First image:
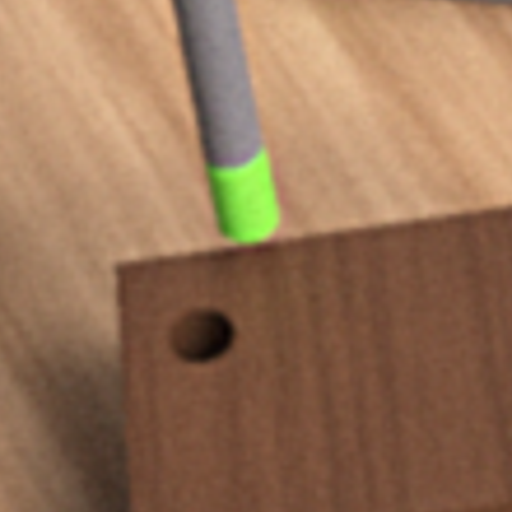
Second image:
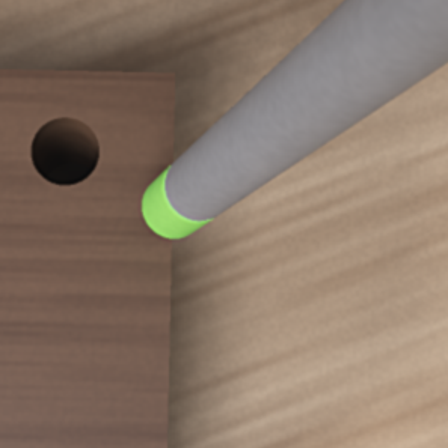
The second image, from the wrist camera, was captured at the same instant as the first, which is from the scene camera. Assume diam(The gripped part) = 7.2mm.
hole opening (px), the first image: (201, 335)
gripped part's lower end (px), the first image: (248, 227)
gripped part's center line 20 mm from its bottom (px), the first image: (223, 100)
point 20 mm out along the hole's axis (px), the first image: (177, 231)
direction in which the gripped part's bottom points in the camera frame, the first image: [0.07, 0.79, 0.62]
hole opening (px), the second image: (65, 151)
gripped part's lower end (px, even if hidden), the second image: (171, 208)
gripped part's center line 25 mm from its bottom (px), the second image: (231, 160)
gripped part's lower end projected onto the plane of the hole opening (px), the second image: (170, 213)
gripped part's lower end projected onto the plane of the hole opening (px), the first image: (252, 244)
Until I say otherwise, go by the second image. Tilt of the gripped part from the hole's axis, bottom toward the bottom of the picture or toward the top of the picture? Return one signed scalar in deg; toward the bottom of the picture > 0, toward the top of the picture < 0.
0
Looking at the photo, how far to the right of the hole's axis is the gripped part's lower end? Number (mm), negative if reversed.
12.2
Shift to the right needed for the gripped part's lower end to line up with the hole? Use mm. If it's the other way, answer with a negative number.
-12.2
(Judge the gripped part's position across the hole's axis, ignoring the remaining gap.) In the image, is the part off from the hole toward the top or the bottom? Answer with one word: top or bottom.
bottom
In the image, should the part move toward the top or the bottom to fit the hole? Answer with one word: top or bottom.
top
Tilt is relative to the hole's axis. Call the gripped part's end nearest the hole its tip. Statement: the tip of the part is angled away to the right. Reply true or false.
false
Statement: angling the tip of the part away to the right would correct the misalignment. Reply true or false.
true
